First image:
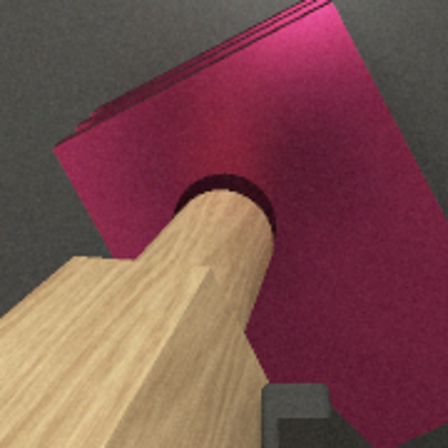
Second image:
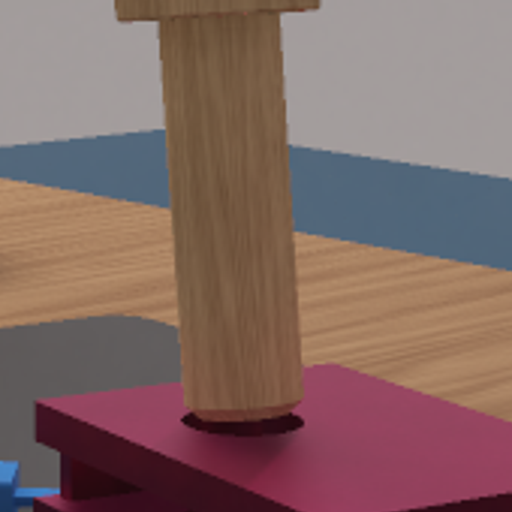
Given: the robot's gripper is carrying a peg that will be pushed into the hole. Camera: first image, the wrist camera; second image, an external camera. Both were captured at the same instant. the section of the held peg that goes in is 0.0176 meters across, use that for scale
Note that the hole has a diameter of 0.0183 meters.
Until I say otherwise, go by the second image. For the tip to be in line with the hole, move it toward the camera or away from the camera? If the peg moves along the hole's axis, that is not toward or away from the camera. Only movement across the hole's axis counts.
away
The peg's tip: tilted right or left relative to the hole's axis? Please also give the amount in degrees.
right, 5°
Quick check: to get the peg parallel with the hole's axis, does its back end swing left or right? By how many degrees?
right, 5°
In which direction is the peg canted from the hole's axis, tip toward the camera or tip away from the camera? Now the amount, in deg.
toward, 5°
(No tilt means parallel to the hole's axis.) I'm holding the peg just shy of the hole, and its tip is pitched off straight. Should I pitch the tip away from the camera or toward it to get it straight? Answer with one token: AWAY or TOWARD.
AWAY
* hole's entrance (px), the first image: (224, 224)
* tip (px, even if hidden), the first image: (224, 238)
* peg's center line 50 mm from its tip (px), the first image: (155, 350)
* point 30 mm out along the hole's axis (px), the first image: (207, 298)
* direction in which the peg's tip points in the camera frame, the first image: [0.13, -0.01, 0.99]
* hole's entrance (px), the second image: (243, 421)
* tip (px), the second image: (245, 413)
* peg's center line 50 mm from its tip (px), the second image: (222, 70)
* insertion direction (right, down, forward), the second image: [-0.03, 0.97, 0.23]
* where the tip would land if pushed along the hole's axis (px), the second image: (244, 424)
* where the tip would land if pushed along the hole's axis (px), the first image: (224, 235)
